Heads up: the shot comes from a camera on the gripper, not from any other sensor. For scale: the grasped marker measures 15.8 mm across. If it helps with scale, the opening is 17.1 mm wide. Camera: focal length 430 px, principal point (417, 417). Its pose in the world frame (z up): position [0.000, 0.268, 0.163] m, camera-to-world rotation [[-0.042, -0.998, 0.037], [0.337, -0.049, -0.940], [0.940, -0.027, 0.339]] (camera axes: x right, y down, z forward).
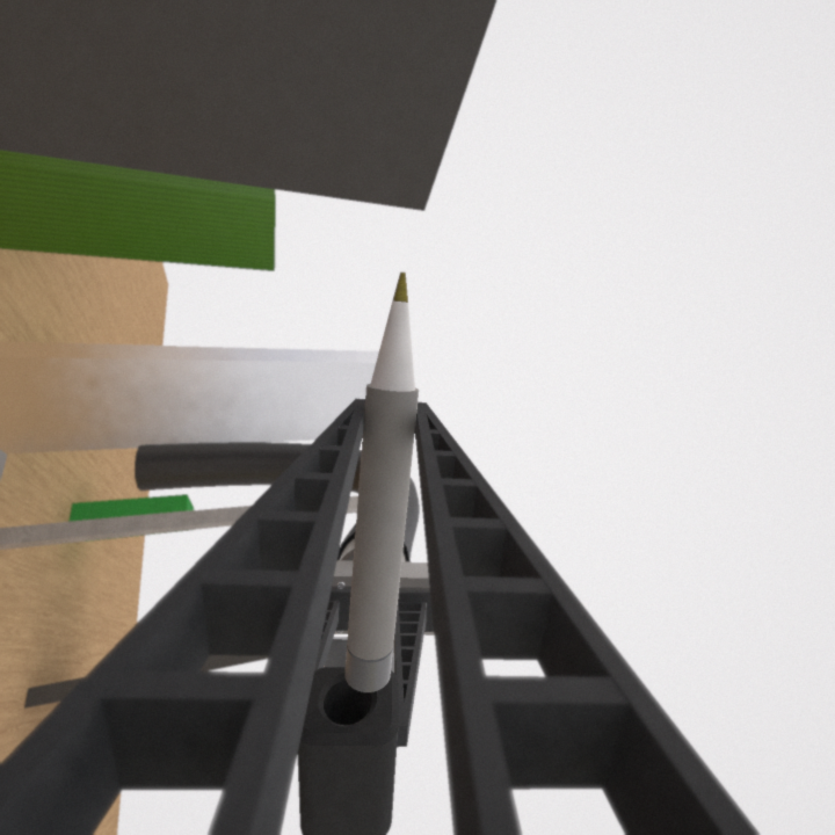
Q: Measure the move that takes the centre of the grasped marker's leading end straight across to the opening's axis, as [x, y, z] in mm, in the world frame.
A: [0.5, -1.8, -6.4]
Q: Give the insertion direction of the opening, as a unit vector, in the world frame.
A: [-0.93, -0.36, 0.02]
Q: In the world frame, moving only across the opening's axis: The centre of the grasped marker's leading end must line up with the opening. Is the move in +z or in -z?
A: -z
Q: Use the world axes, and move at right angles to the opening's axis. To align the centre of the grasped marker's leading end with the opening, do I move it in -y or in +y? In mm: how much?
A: -y, 1.8 mm
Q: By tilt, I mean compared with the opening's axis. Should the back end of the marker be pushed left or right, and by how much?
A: Left, 3°
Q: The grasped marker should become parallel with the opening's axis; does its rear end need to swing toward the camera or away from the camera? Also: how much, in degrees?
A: Toward, 6°
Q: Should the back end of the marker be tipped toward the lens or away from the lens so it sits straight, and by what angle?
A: Toward the lens, 6°
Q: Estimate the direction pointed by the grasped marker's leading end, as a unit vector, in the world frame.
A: [-0.96, -0.28, -0.05]
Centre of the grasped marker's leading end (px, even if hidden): (367, 675)
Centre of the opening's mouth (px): (348, 697)
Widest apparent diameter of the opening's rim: 50 px
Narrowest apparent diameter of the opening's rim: 44 px
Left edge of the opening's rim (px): (323, 699)
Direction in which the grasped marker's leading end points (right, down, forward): [-0.10, 0.97, 0.21]
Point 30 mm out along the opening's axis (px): (349, 630)
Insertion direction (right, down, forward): [-0.06, 0.95, 0.31]
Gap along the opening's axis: 10.2 mm
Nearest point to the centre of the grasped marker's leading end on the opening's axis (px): (348, 675)
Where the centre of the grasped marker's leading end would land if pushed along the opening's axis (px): (366, 697)
